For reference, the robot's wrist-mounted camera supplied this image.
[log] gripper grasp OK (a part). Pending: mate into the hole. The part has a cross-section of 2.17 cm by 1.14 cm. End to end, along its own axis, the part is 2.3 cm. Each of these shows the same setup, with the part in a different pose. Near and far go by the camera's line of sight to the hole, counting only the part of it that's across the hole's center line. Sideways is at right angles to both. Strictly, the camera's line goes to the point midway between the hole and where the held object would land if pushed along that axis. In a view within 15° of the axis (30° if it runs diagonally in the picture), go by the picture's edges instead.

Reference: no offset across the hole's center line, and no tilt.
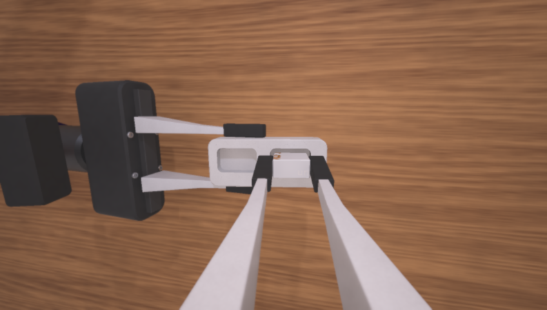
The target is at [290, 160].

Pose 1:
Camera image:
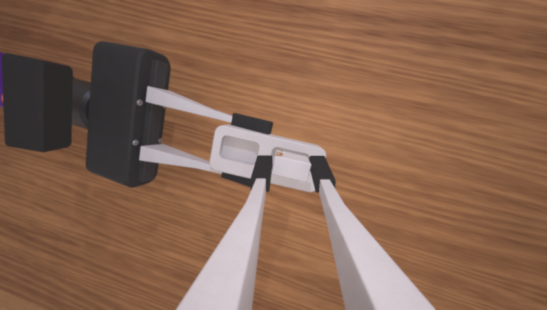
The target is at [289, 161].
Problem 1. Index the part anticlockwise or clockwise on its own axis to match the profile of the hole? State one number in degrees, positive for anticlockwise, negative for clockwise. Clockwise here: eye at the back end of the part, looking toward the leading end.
0.0

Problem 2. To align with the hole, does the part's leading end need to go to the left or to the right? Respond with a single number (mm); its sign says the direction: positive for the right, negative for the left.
-0.4

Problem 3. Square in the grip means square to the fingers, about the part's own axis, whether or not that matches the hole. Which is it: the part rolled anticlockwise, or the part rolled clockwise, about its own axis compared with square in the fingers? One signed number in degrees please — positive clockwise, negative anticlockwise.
+12.7

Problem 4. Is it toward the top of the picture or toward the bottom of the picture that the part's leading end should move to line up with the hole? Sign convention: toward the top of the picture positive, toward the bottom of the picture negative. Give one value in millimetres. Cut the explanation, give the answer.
-2.2

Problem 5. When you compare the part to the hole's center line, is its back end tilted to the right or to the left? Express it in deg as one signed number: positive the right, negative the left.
0.0

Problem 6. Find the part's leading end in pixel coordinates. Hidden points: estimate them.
[290, 160]

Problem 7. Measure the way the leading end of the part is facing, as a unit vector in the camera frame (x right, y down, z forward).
[0.05, -0.18, 0.98]

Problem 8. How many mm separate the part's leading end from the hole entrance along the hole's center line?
Hard to tell from nearly end-on: roughly 0 to 13 mm. A look from the side would help.

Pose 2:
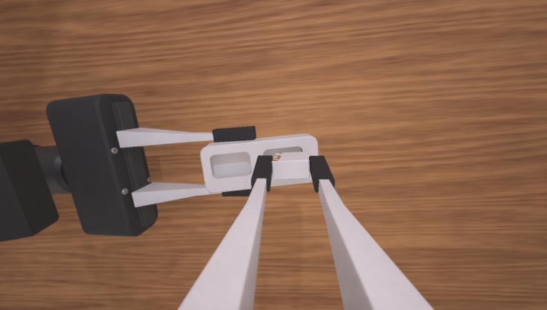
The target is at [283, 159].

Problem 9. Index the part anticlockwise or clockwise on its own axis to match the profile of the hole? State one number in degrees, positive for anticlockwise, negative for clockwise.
+1.3

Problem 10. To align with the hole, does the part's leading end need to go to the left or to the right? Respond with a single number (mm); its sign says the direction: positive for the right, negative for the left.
-5.0

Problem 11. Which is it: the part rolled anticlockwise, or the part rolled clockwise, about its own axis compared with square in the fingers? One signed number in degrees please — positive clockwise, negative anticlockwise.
-3.9

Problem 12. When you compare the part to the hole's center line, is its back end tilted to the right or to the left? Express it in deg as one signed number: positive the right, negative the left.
-8.7

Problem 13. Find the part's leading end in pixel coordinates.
[291, 160]

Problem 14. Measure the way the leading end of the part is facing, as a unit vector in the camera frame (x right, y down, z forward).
[0.11, -0.22, 0.97]

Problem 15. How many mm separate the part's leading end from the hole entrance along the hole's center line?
Hard to tell from nearly end-on: roughly 0 to 9 mm. A look from the side would help.

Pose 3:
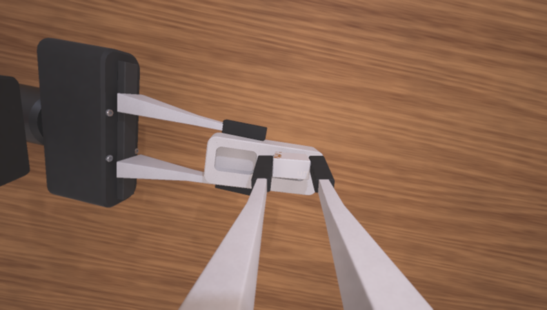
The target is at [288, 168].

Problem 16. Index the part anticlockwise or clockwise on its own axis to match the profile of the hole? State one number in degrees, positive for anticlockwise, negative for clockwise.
-6.1

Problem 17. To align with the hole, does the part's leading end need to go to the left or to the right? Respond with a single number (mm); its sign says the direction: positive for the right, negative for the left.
-3.8

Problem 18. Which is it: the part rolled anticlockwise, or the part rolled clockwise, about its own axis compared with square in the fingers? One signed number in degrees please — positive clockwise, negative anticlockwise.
+4.0

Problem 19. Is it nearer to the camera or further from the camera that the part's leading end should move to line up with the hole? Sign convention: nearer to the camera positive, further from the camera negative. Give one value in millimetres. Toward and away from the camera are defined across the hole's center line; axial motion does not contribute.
-5.2

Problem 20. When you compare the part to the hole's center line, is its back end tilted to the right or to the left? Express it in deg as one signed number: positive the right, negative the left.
-5.6

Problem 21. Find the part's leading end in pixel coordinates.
[290, 160]

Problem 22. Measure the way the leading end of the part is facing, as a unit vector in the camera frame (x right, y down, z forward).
[0.05, -0.18, 0.98]

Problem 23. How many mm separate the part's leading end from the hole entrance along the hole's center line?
4.0 mm

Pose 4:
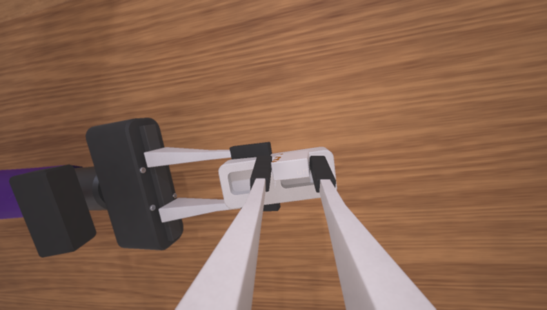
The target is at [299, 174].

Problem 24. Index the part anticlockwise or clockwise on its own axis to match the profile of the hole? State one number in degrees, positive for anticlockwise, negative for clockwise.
-1.0

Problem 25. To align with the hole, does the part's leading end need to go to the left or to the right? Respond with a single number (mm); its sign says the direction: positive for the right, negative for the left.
+4.2

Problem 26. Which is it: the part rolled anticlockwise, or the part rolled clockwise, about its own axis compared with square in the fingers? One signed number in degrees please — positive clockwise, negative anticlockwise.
-9.9

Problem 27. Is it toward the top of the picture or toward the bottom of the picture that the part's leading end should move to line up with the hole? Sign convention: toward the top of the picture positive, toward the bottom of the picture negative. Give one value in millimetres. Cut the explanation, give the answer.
-10.7

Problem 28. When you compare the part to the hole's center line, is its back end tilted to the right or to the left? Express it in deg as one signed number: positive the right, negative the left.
-7.9

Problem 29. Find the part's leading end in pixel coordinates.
[293, 160]

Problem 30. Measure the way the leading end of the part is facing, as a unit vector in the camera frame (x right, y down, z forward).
[0.18, -0.22, 0.96]

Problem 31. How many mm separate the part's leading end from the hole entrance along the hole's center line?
2.1 mm

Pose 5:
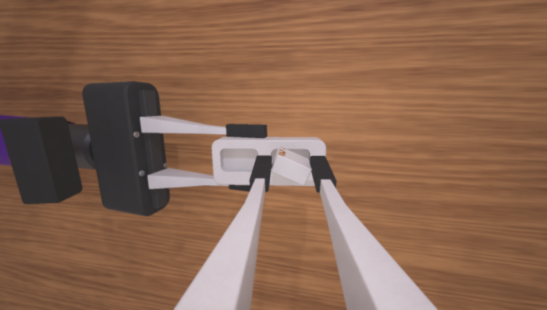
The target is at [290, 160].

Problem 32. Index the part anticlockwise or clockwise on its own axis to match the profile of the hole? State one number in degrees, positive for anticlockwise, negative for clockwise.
+23.7

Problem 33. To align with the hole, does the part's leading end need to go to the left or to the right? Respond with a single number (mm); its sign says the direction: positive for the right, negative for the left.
+0.1

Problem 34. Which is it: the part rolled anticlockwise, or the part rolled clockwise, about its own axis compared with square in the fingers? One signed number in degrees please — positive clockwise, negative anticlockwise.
+23.6

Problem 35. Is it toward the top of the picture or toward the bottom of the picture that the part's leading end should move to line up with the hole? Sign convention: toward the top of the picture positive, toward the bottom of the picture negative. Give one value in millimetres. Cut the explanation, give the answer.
-2.3

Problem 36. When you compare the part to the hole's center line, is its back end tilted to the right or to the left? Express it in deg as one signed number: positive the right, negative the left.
-0.5

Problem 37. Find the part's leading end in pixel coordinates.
[290, 159]

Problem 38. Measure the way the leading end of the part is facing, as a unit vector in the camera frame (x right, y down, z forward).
[0.06, -0.25, 0.97]

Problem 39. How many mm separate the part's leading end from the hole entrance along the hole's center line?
Hard to tell from nearly end-on: roughly 0 to 12 mm. A look from the side would help.

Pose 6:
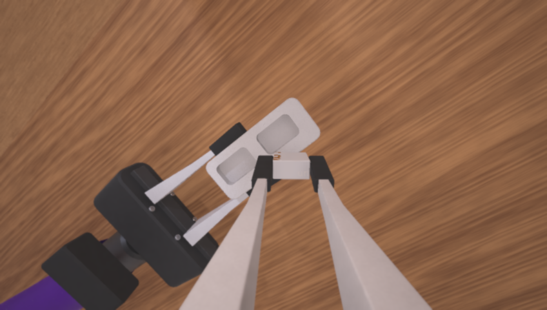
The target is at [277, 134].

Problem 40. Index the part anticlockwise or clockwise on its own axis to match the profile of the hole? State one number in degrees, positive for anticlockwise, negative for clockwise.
+38.0

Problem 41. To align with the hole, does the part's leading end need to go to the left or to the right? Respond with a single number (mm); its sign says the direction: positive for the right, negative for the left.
-8.5

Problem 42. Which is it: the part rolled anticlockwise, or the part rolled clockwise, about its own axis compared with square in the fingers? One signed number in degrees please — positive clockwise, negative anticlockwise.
0.0

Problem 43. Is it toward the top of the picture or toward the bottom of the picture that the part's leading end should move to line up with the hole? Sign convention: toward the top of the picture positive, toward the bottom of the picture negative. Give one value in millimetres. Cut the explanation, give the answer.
+17.1

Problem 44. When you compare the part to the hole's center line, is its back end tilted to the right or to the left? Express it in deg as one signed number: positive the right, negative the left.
+0.5

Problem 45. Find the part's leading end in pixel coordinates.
[290, 160]

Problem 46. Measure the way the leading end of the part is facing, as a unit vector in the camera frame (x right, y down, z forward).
[0.04, -0.22, 0.97]

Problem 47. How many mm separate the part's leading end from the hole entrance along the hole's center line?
Hard to tell from nearly end-on: roughly 0 to 9 mm. A look from the side would help.

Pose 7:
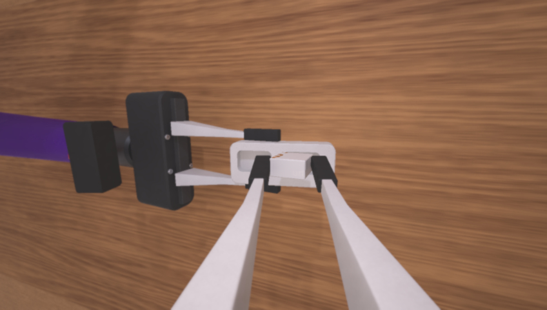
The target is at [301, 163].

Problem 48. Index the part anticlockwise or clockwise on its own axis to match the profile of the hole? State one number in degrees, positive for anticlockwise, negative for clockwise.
0.0

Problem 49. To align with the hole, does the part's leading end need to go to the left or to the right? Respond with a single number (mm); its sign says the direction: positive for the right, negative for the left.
+2.2

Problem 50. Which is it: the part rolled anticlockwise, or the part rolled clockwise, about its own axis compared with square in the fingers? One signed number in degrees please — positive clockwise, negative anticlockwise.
+0.1

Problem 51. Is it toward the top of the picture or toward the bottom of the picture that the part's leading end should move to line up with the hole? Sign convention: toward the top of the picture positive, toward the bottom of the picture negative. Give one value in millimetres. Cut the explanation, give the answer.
-5.2

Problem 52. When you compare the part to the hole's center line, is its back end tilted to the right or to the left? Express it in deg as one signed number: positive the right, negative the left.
-11.0

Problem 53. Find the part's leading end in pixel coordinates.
[296, 161]

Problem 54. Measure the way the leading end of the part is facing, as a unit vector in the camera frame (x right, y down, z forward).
[0.36, -0.17, 0.92]

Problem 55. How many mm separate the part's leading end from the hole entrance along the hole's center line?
Hard to tell from nearly end-on: roughly 5 to 23 mm. A look from the side would help.
